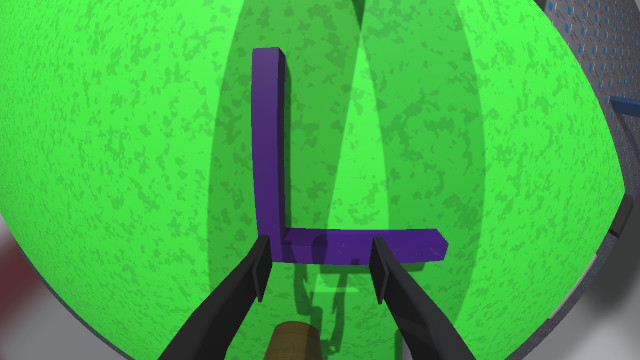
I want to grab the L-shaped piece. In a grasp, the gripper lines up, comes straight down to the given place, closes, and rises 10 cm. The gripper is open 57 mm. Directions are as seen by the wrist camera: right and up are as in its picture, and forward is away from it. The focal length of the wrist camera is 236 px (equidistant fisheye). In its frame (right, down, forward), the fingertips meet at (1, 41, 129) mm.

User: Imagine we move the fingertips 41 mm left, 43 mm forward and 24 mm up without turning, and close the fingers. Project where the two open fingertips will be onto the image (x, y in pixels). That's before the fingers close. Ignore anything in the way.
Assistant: (230, 200) and (304, 203)

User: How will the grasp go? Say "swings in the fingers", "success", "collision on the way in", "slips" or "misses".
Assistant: success
